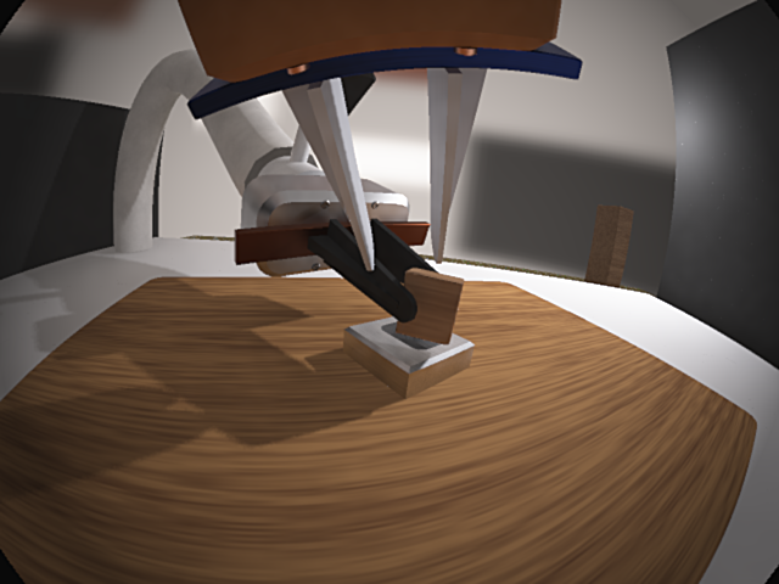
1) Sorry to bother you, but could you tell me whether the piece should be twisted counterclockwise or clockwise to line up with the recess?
Clockwise
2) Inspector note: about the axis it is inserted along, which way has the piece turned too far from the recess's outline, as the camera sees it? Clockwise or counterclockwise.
counterclockwise
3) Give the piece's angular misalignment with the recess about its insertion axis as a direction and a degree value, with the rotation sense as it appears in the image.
anticlockwise 32 deg
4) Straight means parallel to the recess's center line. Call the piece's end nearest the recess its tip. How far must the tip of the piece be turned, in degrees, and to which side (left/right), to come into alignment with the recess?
3 degrees, right
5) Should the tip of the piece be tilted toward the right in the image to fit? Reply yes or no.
yes
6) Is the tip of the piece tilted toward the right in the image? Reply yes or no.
no
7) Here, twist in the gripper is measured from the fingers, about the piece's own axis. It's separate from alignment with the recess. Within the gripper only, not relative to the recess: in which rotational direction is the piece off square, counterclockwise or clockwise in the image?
Counterclockwise
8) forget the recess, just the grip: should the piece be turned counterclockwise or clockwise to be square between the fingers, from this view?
clockwise
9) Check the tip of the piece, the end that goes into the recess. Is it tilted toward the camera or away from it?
Toward the camera
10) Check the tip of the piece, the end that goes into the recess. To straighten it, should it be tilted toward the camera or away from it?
Away from it
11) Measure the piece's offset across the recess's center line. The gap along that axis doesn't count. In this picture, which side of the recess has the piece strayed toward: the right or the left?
It has strayed toward the right.
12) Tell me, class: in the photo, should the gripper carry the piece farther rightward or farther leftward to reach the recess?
It should carry it farther leftward.
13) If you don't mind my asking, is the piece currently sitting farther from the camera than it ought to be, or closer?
closer
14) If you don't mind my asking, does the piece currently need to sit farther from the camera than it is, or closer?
farther
